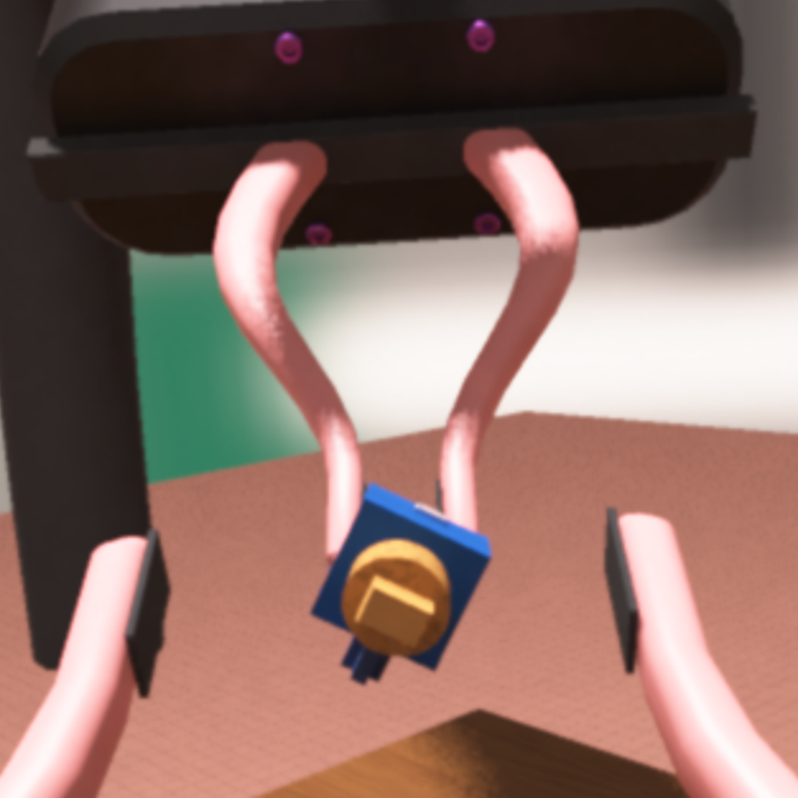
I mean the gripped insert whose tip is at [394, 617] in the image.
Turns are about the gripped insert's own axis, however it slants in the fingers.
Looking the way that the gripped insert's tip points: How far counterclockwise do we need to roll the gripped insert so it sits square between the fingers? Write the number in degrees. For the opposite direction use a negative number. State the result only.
-29
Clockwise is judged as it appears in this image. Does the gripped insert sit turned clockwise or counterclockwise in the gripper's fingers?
Clockwise
